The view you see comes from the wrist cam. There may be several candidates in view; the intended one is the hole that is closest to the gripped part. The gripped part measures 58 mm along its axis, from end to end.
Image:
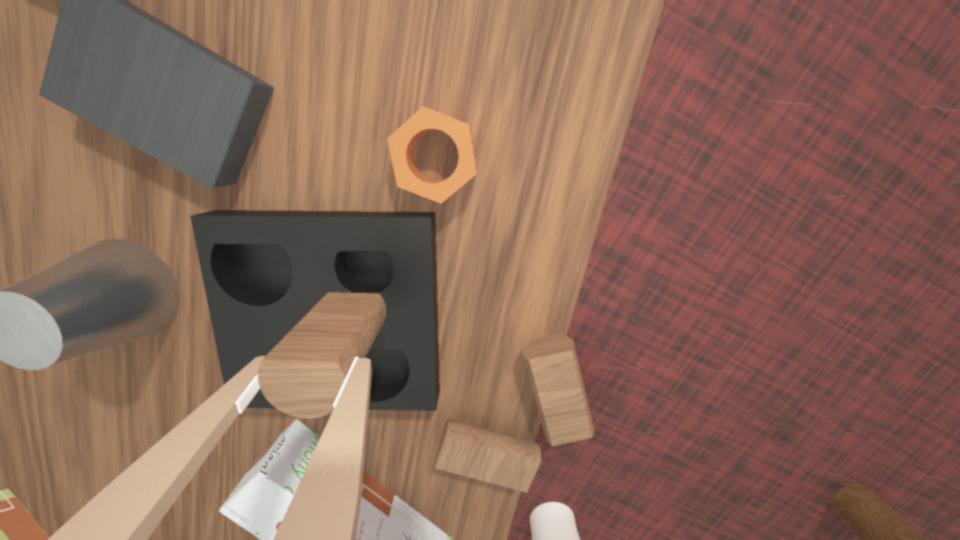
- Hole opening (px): [363, 268]
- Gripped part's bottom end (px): [355, 309]
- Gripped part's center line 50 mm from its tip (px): [311, 369]
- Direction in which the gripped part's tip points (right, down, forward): [0.01, -0.32, 0.95]
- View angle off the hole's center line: 23°

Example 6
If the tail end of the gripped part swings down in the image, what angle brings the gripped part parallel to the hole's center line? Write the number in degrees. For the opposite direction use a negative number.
-2

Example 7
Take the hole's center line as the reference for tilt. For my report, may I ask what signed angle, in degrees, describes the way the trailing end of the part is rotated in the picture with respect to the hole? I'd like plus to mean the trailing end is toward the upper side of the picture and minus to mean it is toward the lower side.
-2°

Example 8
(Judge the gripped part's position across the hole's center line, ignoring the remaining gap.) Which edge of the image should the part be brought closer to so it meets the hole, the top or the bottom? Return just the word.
top

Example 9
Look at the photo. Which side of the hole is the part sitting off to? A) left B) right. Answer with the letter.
B

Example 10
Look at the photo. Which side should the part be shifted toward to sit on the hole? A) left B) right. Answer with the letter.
A
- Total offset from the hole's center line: 12.2 mm
